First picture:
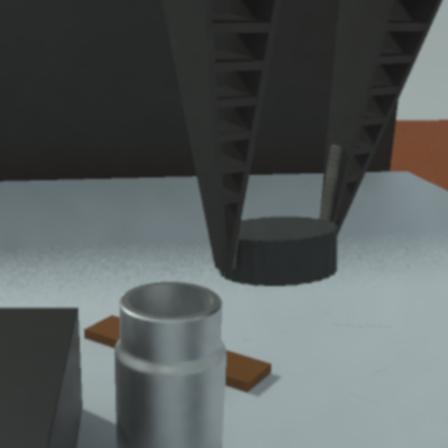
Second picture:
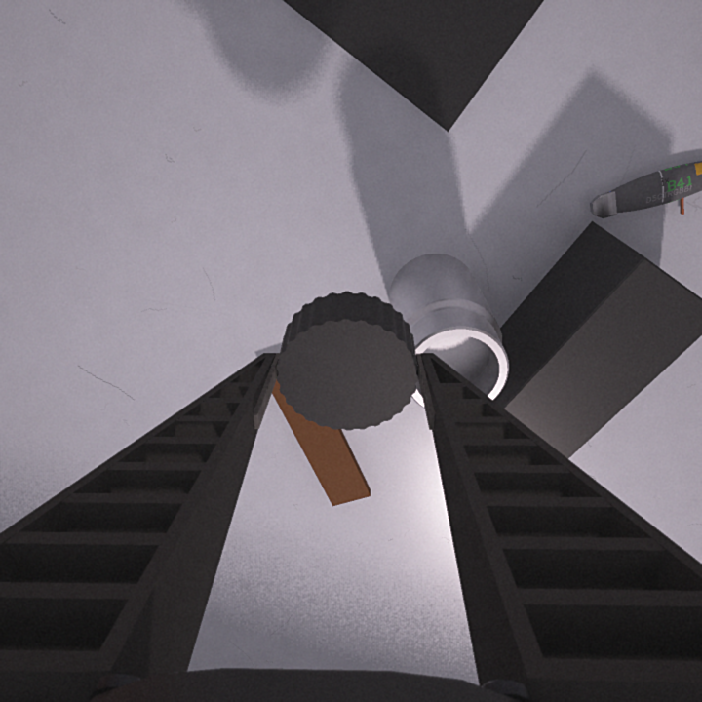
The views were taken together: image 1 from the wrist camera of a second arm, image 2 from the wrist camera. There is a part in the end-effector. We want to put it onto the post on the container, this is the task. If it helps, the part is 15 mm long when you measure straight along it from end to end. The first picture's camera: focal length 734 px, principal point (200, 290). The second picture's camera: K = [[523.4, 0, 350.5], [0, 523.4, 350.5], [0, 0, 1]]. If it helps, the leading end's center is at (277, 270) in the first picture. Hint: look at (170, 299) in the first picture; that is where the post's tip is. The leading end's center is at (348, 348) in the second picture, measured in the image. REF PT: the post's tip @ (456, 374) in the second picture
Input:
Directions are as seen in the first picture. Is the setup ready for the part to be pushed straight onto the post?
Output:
Not yet. Swing the part's tail end 4.6° to the right and 5.4° nearer to the camera, pivoting on its leading end. Move the part 35.2 mm to the left and 11.7 mm nearer to the camera. Then push it straight on.
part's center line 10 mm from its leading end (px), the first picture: (277, 241)
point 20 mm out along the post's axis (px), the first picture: (171, 241)
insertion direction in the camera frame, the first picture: [-0.02, 0.93, 0.37]
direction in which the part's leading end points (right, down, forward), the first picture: [0.05, 0.96, 0.28]
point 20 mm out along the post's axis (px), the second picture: (467, 409)
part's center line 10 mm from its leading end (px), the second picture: (347, 369)
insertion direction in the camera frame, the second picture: [0.02, -0.48, 0.88]
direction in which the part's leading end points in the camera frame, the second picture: [0.02, -0.58, 0.81]
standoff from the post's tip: 7.3 mm
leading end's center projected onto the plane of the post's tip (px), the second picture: (349, 337)
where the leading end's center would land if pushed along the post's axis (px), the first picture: (276, 290)
